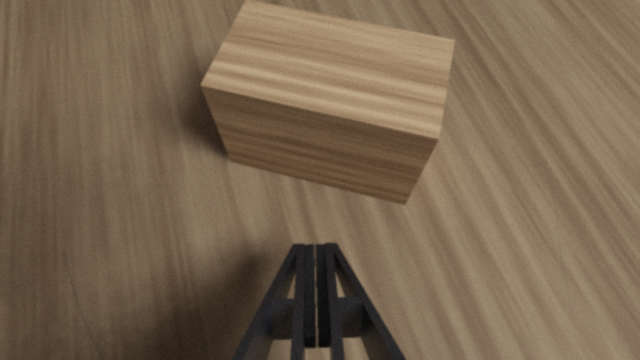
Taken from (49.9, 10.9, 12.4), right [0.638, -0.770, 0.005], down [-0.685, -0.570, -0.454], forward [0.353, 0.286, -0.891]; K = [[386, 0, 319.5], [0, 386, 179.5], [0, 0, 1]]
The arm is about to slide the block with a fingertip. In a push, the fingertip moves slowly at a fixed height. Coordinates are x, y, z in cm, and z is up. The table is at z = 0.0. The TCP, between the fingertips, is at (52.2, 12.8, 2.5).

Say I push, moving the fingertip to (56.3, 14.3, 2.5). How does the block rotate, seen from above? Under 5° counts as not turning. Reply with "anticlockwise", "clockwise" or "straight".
anticlockwise
